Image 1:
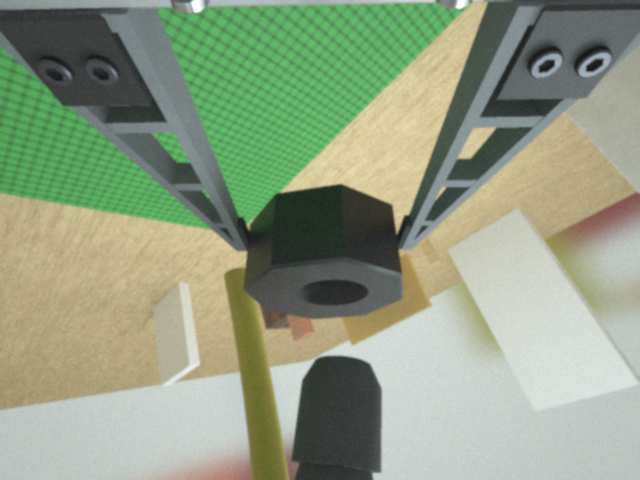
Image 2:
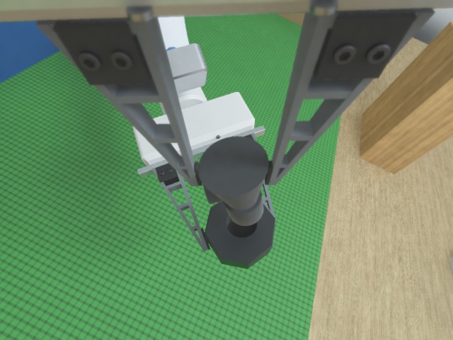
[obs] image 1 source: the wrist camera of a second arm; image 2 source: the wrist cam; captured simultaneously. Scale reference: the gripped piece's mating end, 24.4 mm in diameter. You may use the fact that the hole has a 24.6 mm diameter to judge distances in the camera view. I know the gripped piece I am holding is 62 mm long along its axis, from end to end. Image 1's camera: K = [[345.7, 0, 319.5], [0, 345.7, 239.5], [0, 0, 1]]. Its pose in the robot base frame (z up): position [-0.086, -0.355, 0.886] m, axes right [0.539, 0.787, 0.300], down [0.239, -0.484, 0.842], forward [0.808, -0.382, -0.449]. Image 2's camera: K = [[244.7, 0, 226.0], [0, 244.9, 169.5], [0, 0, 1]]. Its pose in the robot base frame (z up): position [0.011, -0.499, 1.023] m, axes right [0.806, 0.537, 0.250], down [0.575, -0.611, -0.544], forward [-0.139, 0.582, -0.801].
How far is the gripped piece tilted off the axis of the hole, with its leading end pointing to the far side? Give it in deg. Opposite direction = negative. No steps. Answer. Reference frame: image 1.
6
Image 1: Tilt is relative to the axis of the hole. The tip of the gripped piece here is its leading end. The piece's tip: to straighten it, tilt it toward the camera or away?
Toward, by 6°.
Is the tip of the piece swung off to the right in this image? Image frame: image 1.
Yes.
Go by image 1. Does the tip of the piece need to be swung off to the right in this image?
No.
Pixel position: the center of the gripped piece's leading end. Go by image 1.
(342, 364)
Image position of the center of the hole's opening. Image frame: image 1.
(332, 293)
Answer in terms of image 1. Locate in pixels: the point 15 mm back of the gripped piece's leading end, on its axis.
(339, 417)
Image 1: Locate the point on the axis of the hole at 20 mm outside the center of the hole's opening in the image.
(334, 353)
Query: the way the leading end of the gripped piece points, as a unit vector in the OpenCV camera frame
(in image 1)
[0.11, -0.81, 0.58]
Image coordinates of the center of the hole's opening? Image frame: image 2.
(241, 222)
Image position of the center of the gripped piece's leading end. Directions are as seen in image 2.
(246, 212)
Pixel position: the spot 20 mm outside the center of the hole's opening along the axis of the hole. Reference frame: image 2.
(242, 213)
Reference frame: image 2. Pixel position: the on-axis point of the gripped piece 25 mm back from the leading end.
(242, 196)
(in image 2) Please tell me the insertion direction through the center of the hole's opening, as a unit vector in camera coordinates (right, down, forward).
[0.03, 0.49, 0.87]
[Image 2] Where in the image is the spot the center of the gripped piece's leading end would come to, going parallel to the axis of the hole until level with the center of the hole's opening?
(245, 222)
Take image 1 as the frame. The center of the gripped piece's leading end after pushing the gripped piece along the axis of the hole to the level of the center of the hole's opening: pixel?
(340, 294)
